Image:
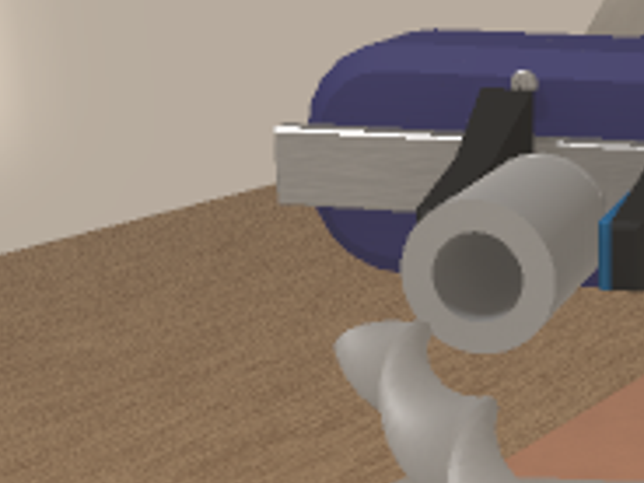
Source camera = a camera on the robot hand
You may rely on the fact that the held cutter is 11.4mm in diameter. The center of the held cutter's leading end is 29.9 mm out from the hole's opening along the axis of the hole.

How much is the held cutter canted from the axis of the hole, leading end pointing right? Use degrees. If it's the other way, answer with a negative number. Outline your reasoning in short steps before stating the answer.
Leading end at [381, 341]
30 mm back along its center line: [441, 423]
If it were straight, that would be at [261, 439]
The difference has a component of 157.9 px right
At about 9.2 px/mm, that's 157.9 / 9.2 = 17.2 mm
Its back end leans asin(17.2 / 30) = 35° that way, so its leading end points left
Answer: -35
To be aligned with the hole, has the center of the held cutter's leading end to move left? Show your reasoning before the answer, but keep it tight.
Leading end at [381, 341], hole at [477, 277]
Gap along the axis ≈ 29.9 mm
Pushed straight in, it lands at [467, 271]
Its miss has a component of 10.1 px left
Scale that way ≈ 6.72 px/mm
Offset = 10.1 / 6.72 = 1.5 mm
Answer: No
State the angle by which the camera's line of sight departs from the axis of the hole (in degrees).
26 deg
